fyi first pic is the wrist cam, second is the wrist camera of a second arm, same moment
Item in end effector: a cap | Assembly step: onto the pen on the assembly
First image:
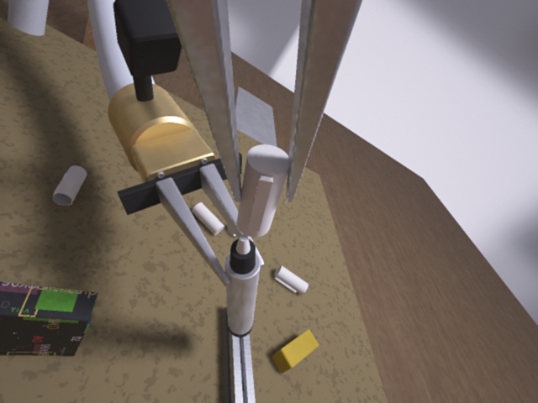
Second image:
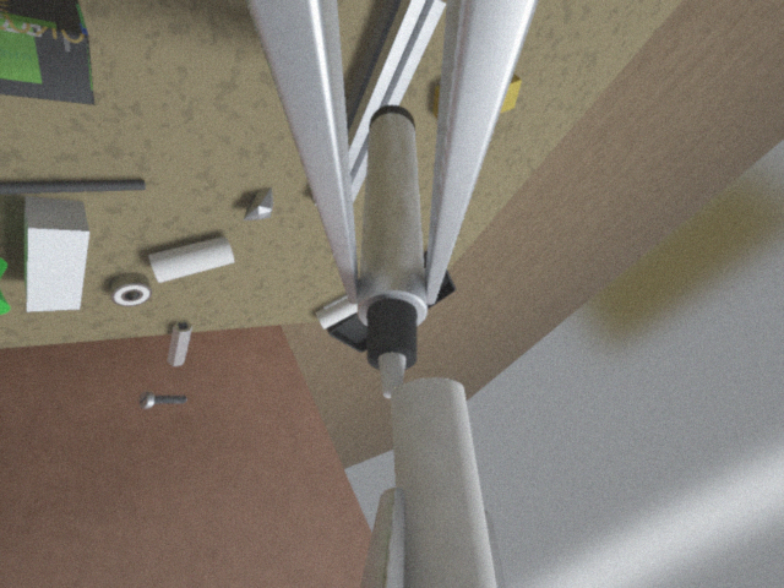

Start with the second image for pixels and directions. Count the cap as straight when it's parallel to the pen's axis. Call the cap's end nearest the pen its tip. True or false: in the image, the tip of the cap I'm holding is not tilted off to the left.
False
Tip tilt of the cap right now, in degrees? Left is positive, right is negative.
+3.1°
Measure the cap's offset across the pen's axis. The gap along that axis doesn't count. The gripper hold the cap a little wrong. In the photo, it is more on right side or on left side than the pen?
Right side
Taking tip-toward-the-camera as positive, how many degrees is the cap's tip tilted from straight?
4.5 degrees
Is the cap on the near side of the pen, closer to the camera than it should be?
Yes
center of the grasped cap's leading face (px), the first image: (253, 223)
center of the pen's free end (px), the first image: (243, 237)
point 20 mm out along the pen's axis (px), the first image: (244, 213)
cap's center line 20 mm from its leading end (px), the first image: (259, 199)
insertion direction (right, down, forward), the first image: [-0.09, 0.66, 0.75]
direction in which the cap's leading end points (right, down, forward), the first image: [-0.18, 0.63, 0.76]
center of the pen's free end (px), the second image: (392, 394)
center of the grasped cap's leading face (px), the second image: (427, 392)
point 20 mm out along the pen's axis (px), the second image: (392, 474)
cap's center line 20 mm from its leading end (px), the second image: (436, 477)
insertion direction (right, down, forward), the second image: [0.00, -0.77, 0.63]
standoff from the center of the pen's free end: 1.6 mm
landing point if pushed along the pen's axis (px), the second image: (426, 386)
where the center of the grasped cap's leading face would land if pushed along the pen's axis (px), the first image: (253, 224)
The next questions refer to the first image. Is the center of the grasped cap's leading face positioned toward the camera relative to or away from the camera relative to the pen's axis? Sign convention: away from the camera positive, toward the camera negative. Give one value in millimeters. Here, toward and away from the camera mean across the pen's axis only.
8.7
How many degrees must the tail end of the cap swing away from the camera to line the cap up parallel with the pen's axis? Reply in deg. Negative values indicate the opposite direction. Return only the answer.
1.9
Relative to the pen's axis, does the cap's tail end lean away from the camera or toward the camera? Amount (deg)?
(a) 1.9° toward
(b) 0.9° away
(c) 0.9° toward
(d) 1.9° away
a
